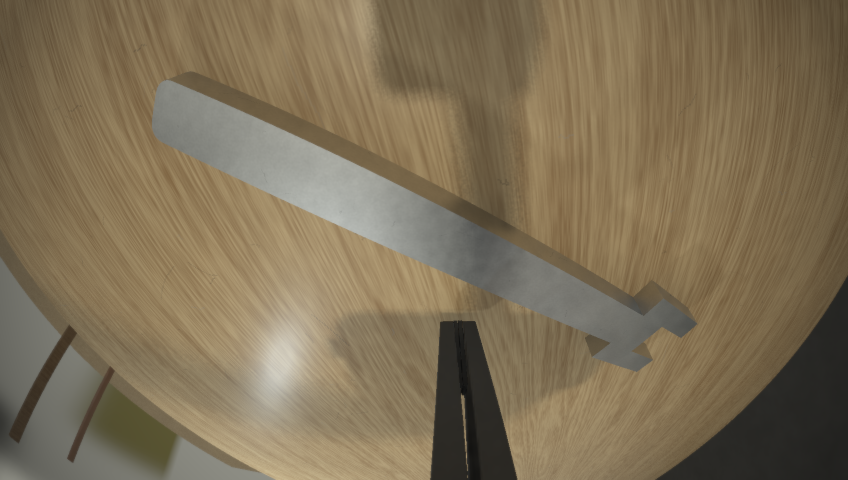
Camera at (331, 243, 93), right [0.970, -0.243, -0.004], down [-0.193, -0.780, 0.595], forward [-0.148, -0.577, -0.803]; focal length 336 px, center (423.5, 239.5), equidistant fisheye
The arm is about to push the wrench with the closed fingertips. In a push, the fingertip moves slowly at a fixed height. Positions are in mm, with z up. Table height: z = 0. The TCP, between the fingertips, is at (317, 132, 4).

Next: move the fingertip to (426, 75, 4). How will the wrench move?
It slides, and turns counterclockwise by about 10° (seen from above).
